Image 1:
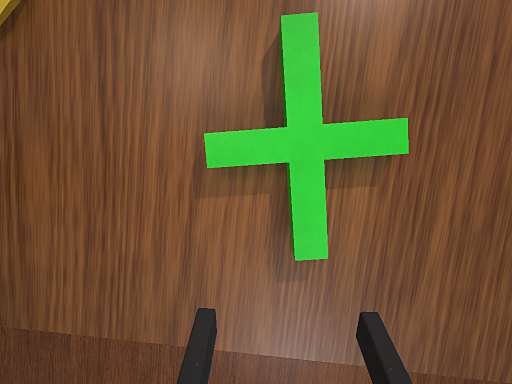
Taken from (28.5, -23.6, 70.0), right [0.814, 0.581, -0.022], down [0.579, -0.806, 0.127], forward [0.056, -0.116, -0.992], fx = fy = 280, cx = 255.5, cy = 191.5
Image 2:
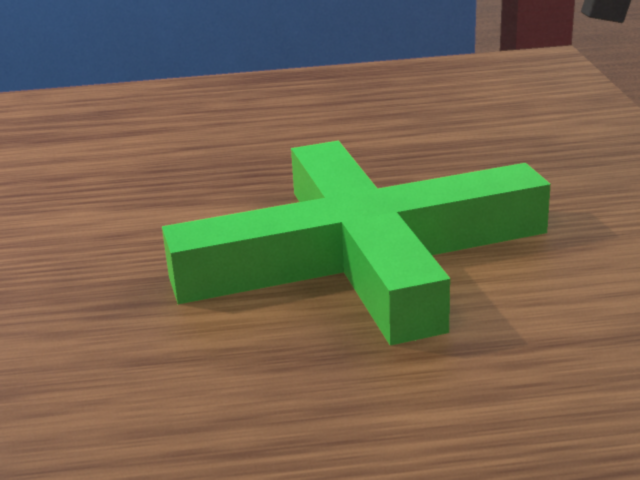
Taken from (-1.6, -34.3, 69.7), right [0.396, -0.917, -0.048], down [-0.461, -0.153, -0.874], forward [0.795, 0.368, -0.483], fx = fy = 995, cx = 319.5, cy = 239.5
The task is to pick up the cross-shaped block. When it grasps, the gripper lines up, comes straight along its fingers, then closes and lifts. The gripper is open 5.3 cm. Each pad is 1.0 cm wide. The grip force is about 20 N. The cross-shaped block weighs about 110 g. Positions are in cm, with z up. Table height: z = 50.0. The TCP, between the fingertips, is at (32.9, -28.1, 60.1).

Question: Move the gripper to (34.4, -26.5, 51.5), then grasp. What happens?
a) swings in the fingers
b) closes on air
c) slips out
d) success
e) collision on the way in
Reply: d

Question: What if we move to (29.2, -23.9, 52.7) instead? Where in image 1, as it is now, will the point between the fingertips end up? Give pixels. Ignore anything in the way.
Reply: (268, 166)

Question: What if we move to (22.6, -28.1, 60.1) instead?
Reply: (53, 162)

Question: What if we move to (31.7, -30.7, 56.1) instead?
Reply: (233, 301)

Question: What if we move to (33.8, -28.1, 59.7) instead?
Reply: (302, 328)

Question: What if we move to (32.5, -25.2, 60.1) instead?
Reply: (324, 255)
